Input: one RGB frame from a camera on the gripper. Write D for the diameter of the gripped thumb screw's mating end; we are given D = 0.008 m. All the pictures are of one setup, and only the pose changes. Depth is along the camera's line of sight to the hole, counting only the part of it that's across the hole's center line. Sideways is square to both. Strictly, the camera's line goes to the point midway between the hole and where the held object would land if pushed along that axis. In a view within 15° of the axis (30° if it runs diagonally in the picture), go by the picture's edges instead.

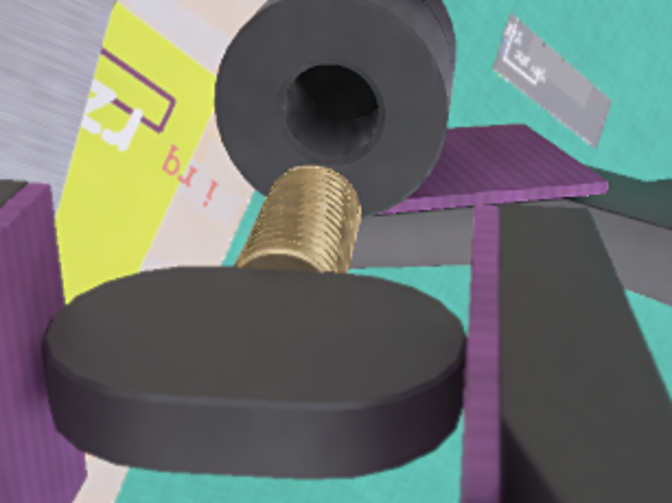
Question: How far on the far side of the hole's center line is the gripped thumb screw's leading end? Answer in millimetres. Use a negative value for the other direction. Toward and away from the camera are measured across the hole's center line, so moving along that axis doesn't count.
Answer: 5.0
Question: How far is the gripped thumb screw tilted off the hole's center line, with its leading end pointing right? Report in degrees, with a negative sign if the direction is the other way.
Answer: -1.0
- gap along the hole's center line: 9.4 mm

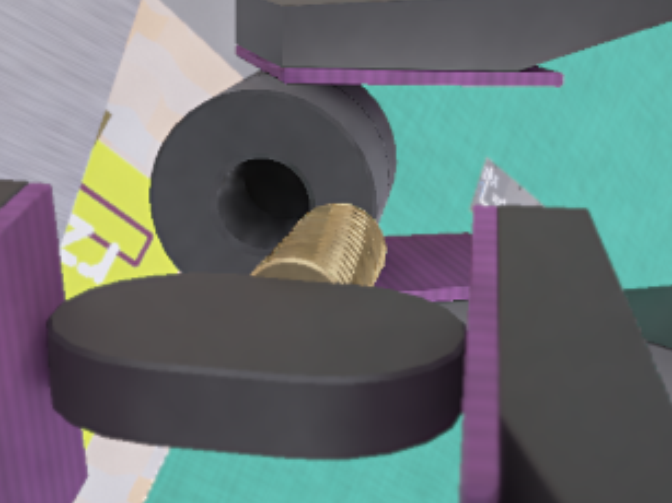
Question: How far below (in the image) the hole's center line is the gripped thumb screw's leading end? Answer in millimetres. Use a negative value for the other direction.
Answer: 1.6
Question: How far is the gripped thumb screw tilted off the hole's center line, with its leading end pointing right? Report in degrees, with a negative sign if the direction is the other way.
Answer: 3.6
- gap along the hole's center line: 8.2 mm

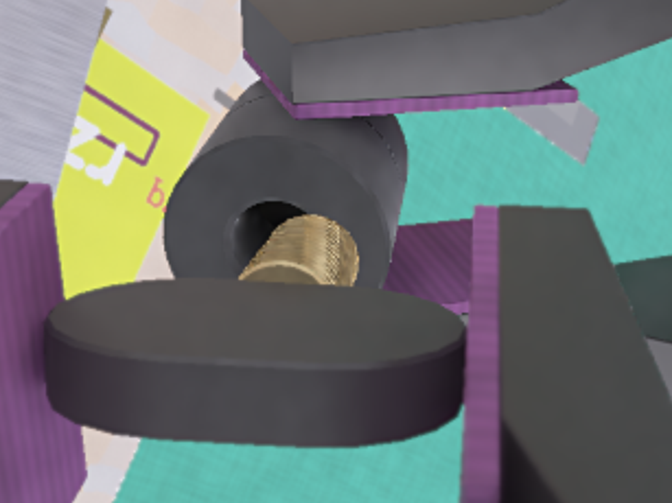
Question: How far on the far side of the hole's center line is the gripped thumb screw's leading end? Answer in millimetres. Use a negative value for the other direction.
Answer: -3.5
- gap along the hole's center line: 7.0 mm

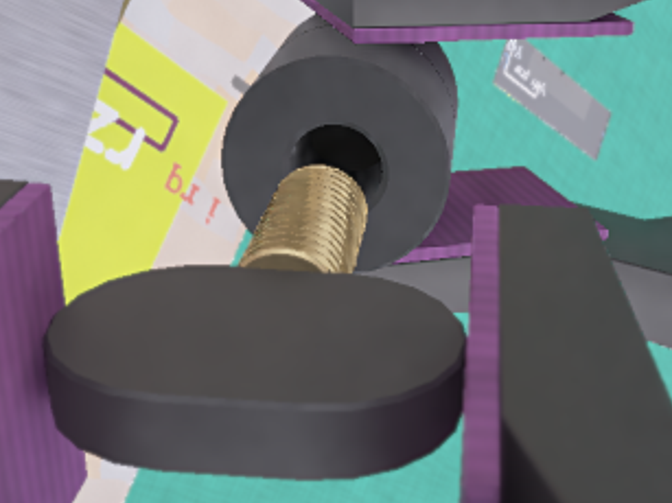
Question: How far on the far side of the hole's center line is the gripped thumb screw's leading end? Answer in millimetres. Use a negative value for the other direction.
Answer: 0.0
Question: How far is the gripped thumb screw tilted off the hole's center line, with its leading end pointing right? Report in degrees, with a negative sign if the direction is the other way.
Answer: 0.0
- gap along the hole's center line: 9.2 mm

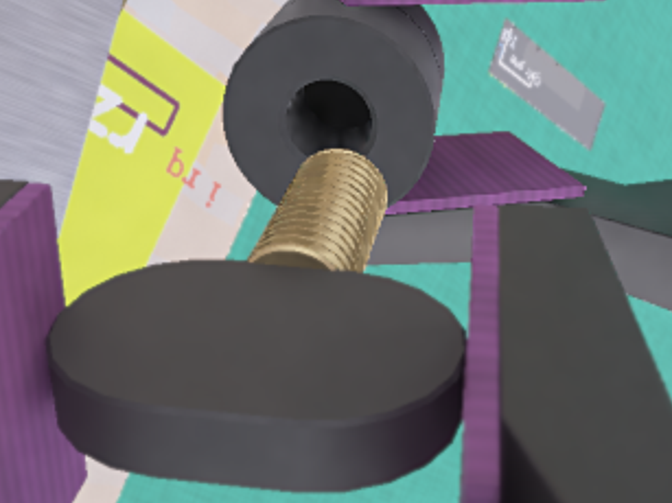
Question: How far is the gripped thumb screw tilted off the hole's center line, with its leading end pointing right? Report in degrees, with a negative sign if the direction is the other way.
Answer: 2.0
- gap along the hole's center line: 18.7 mm

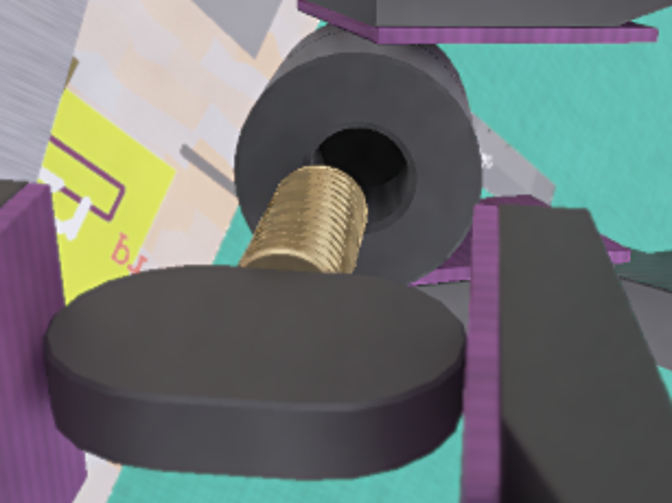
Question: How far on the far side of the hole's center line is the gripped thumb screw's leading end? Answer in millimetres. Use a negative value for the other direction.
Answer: 2.8
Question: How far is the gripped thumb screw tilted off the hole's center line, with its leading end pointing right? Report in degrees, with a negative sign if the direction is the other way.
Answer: 2.7
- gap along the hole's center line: 1.5 mm

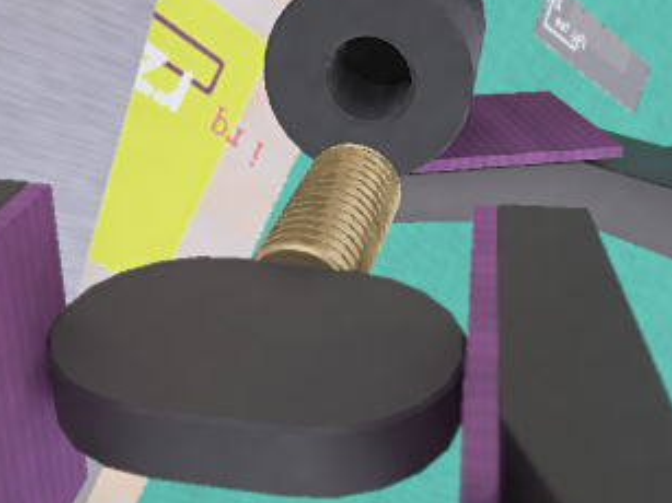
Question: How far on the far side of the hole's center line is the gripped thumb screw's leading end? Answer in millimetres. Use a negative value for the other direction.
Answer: 1.3
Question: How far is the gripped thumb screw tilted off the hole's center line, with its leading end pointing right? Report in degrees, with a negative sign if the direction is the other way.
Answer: 2.4
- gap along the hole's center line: 21.6 mm
